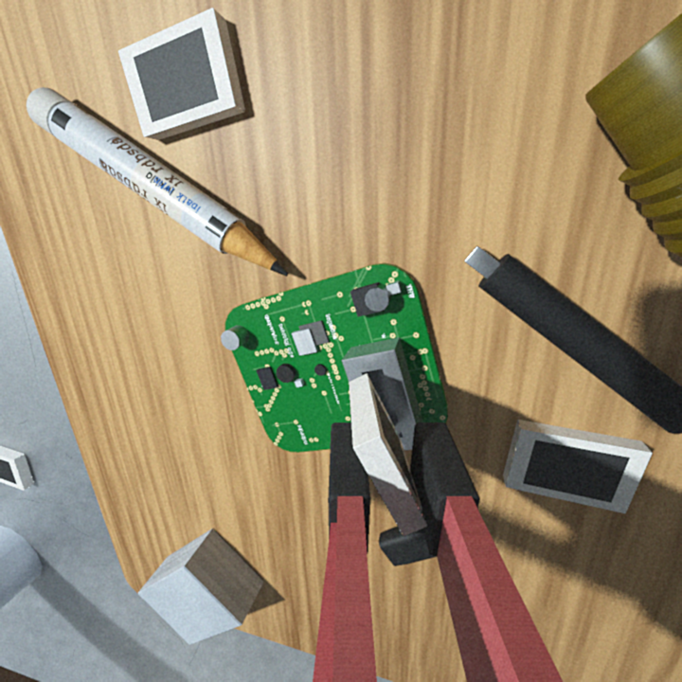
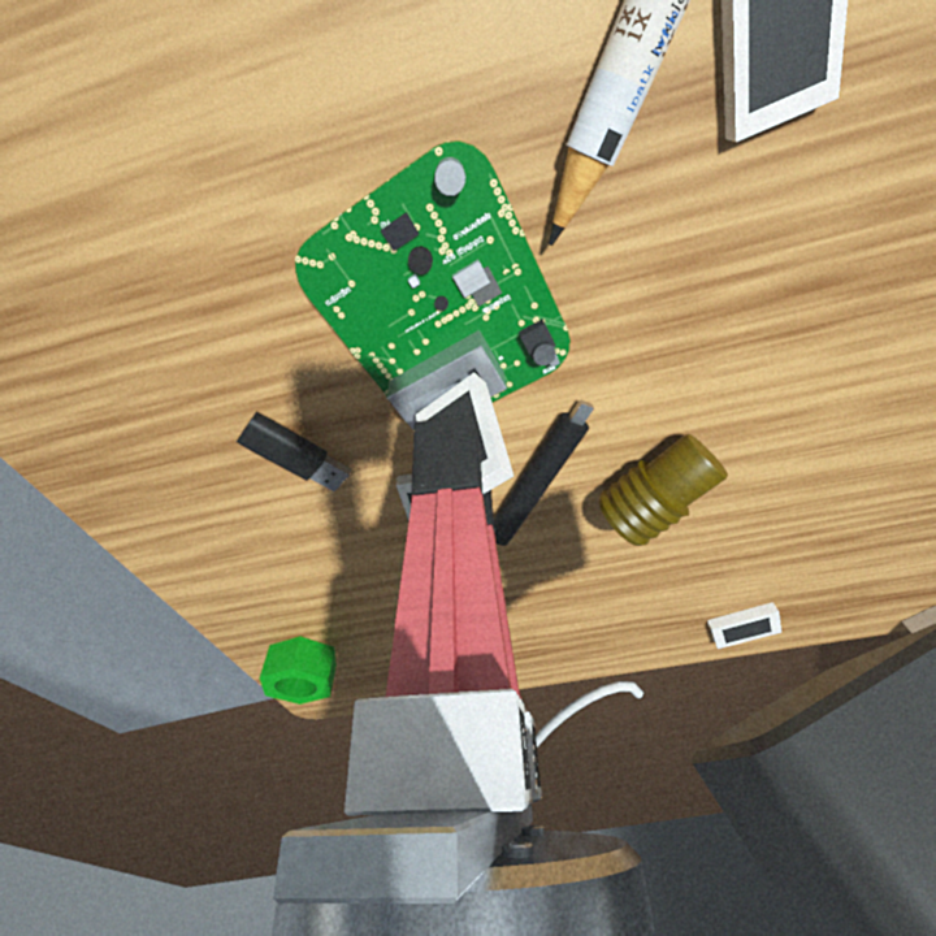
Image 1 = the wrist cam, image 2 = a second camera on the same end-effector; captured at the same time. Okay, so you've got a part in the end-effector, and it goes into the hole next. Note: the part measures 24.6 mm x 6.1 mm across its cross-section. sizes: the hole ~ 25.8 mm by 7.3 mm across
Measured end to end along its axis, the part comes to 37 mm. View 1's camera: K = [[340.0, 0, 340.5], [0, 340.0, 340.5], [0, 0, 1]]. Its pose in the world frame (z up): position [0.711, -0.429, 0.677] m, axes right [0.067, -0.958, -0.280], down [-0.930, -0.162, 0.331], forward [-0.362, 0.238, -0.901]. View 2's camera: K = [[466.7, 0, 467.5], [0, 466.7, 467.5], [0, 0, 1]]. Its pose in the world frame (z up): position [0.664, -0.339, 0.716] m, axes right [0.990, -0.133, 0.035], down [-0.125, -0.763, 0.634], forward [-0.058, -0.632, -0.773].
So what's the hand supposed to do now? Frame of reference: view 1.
Tilt the part's rear end 14 degrees left and 10 degrees away from the camera, pivoting on its tip. Roll it 10 degrees clockwise, as seen from its rear end. Move the part 1.7 mm right and 1.0 mm away from the camera. Then guide it straight in.
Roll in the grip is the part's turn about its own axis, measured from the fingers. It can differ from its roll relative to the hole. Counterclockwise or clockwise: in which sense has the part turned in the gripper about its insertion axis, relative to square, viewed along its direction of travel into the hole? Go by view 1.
Counterclockwise
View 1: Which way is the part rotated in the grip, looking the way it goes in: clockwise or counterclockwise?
counterclockwise
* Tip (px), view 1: (375, 410)
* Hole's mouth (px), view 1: (382, 405)
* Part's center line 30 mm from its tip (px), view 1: (387, 468)
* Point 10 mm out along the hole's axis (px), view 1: (376, 421)
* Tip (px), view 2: (450, 398)
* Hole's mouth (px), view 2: (446, 393)
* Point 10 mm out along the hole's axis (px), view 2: (446, 409)
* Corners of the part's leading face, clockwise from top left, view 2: (415, 414), (474, 372), (485, 382), (428, 422)
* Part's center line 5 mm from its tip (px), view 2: (452, 409)
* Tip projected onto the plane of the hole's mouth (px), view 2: (449, 389)
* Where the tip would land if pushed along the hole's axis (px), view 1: (378, 401)
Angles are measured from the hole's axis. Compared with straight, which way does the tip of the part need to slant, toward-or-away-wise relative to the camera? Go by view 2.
Away from the camera
